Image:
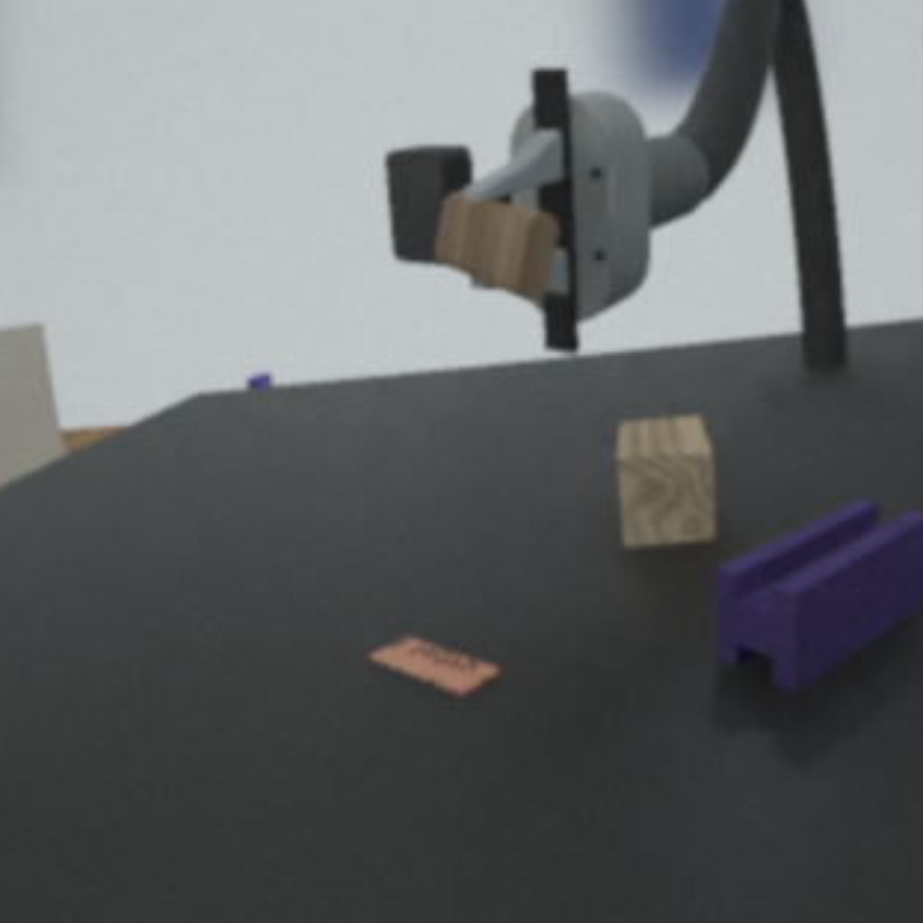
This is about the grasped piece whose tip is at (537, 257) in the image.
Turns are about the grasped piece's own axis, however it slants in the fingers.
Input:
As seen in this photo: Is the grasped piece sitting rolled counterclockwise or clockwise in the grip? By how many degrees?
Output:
clockwise, 17 deg
